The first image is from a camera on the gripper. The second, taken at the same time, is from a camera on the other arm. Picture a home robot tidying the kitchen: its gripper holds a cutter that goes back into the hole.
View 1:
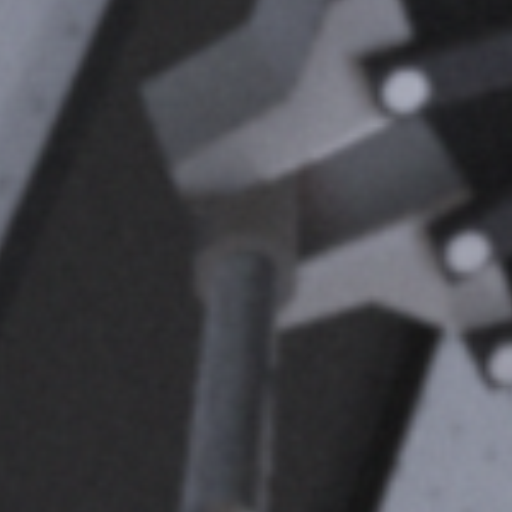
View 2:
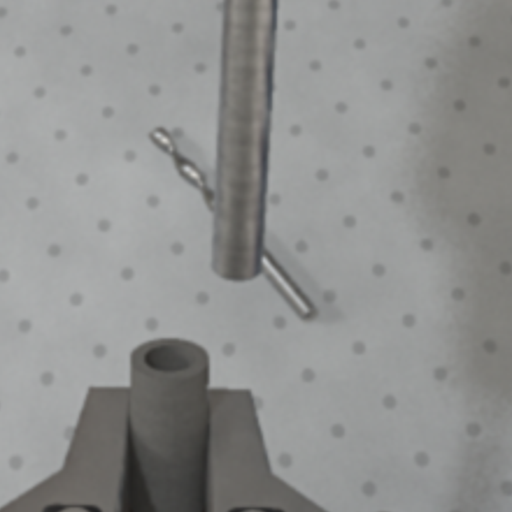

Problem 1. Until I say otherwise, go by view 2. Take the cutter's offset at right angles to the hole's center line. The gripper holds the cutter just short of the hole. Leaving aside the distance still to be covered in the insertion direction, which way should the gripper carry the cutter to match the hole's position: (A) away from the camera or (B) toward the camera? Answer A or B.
A
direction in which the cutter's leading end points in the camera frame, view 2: [-0.04, 0.98, 0.20]

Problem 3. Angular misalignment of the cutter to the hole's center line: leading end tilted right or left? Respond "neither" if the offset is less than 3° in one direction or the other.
neither
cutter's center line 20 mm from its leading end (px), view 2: (244, 118)
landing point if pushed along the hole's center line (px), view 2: (233, 372)
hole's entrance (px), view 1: (246, 280)
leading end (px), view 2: (236, 272)
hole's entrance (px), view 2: (169, 357)
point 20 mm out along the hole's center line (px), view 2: (171, 216)
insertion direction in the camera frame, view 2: [-0.02, 0.97, 0.23]
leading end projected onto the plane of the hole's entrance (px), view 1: (248, 203)

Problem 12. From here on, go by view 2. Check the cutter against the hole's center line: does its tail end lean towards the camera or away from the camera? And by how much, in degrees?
2° away
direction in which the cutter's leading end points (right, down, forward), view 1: [0.04, -0.42, 0.91]

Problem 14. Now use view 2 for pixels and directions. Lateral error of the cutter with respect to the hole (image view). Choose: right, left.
Right

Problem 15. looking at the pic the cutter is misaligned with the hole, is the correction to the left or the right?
to the left
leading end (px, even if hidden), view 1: (246, 280)
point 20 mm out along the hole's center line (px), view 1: (243, 398)
